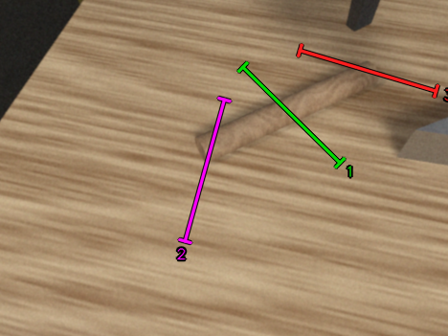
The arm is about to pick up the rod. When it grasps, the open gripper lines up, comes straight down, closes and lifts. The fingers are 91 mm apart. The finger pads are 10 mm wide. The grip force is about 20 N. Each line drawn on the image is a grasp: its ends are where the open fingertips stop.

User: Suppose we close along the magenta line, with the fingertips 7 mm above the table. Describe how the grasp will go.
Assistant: It slips out as the fingers close.
